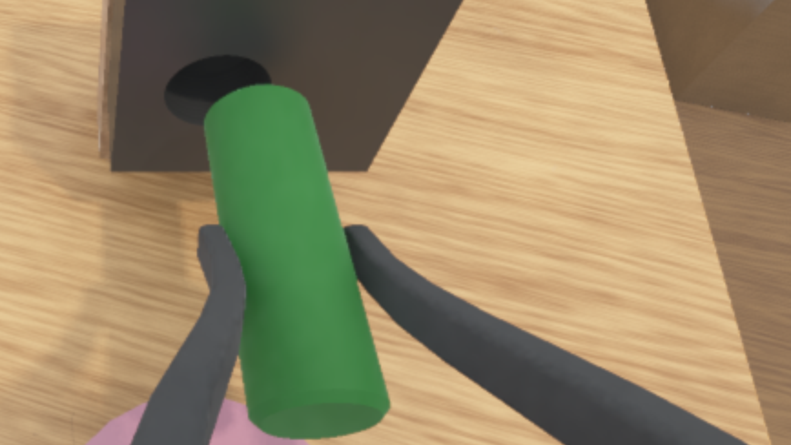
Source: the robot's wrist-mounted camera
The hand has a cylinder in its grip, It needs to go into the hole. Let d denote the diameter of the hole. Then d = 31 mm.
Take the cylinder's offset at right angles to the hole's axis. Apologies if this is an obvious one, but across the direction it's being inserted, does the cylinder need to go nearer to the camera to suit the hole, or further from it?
further
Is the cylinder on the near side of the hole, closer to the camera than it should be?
Yes
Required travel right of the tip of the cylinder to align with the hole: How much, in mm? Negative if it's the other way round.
-9.1
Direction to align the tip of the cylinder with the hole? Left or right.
left
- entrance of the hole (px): (217, 92)
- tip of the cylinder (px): (255, 114)
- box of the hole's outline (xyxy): [164, 55, 271, 125]
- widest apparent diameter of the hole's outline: 108 px
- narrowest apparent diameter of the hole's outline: 69 px
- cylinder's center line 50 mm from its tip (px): (290, 279)
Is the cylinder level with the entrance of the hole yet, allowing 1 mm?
no
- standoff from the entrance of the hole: 11.9 mm
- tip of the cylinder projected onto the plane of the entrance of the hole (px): (248, 82)
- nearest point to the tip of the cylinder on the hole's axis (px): (222, 124)
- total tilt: 0.0 deg
